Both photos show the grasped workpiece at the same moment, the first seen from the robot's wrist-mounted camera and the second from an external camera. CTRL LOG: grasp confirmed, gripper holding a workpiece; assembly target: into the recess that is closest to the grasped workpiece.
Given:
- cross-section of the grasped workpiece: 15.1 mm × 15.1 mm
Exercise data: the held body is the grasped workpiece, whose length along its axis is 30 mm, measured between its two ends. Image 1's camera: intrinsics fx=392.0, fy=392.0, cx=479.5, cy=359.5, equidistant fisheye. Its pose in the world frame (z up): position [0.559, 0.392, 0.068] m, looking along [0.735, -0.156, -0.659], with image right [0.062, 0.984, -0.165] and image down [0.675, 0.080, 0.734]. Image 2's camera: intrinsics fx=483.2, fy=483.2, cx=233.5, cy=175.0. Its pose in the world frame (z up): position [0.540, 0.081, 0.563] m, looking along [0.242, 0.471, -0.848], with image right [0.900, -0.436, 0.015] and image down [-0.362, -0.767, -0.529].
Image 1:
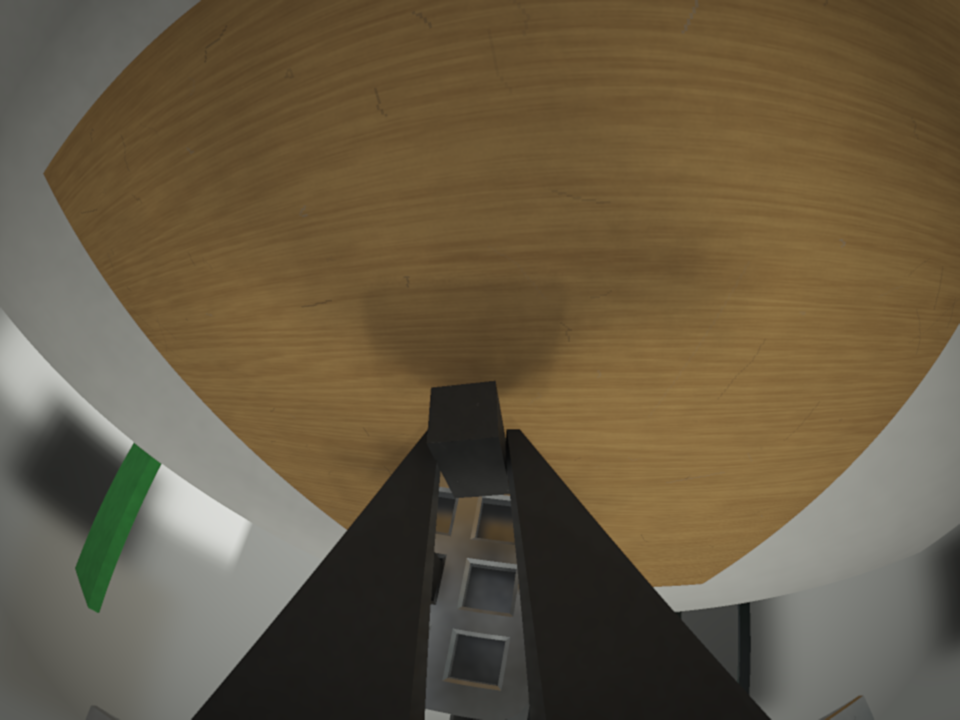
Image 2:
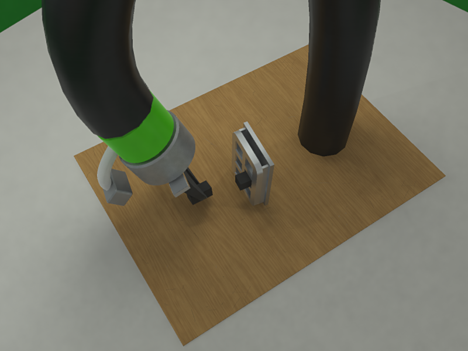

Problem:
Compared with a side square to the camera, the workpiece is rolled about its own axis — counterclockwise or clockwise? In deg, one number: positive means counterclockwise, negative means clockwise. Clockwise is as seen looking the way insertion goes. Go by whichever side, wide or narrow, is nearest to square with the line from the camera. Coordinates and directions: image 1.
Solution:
-14
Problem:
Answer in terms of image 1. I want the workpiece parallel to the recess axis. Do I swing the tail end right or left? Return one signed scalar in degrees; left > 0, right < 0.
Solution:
-5
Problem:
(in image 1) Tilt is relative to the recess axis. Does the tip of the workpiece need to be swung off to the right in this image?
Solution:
No.
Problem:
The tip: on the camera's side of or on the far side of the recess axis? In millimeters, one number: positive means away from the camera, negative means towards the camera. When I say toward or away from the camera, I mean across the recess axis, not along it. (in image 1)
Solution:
-0.8
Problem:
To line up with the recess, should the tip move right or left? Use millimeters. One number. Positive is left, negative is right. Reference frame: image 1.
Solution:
-4.6
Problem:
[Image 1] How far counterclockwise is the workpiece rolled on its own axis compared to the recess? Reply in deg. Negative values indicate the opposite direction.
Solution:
11
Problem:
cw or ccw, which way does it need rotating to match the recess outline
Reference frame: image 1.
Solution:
cw
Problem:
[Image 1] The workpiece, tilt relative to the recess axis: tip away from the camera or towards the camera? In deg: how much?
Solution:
towards, 1°
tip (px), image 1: [481, 471]
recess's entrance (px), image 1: [500, 518]
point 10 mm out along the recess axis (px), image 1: [500, 509]
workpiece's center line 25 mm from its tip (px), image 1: [466, 422]
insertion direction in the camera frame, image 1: [0.06, 0.67, 0.74]
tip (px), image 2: [209, 187]
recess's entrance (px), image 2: [237, 173]
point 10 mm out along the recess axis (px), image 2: [231, 176]
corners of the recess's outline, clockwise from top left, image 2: [235, 165], [240, 175], [240, 182], [235, 172]
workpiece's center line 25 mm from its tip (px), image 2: [192, 196]
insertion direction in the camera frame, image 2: [0.90, -0.36, 0.24]
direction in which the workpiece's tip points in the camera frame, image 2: [0.86, -0.42, 0.29]
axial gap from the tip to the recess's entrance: 43.3 mm
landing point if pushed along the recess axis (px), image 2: [239, 175]
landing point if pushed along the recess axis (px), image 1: [488, 521]
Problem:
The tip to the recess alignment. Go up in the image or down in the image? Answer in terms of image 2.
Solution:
up
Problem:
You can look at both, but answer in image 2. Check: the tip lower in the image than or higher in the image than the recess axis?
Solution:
lower
